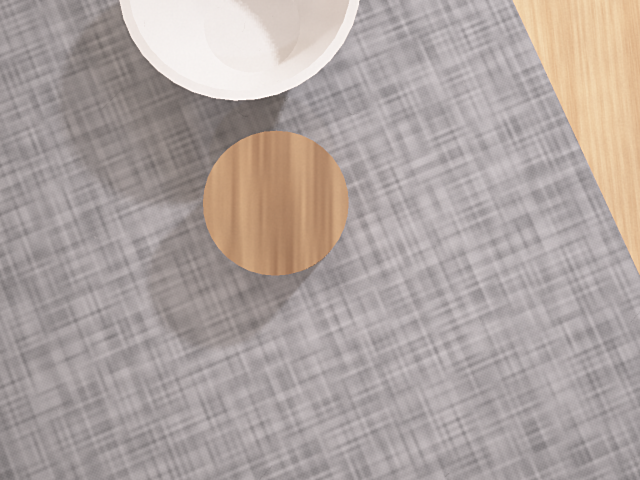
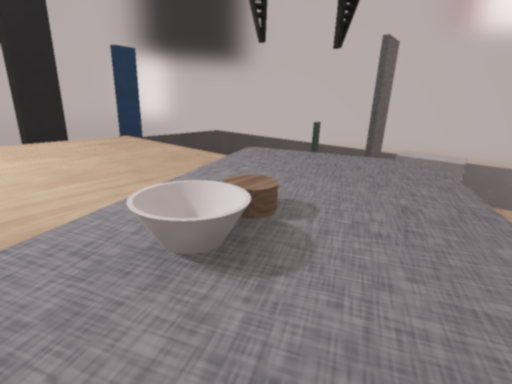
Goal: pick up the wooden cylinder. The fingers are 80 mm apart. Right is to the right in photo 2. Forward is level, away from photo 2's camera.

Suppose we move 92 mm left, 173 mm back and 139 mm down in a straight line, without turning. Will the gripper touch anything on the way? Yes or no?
Yes
